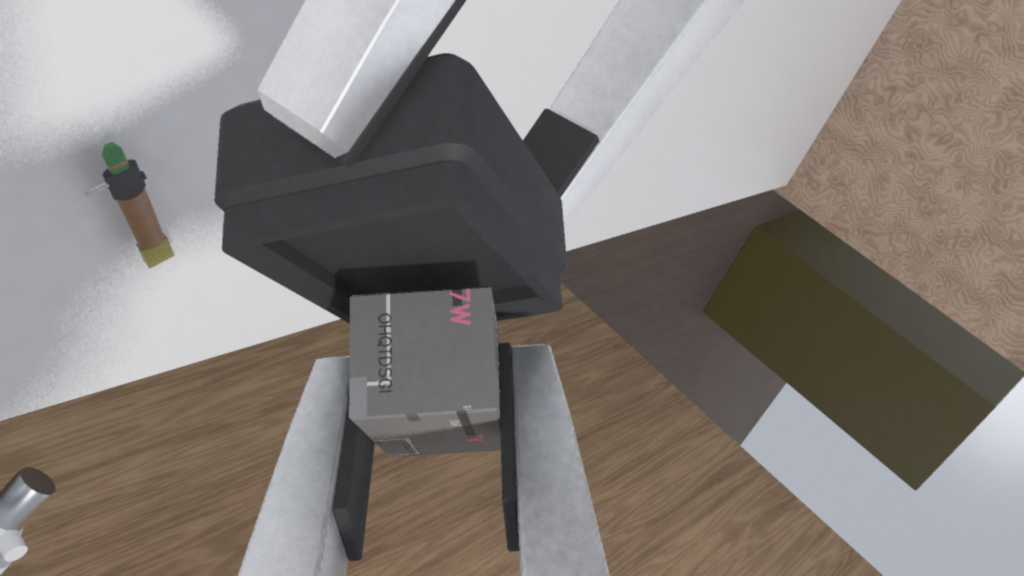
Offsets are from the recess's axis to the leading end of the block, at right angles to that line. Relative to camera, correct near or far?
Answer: Near

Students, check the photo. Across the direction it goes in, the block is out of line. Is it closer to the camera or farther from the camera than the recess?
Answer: Farther

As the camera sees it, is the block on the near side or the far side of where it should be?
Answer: the far side

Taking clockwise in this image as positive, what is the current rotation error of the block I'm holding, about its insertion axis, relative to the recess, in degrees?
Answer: +17°

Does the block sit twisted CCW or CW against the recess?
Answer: It sits twisted 17° CW.

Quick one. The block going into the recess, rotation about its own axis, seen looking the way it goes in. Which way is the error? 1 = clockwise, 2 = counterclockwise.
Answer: 1

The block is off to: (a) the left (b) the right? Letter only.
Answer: b
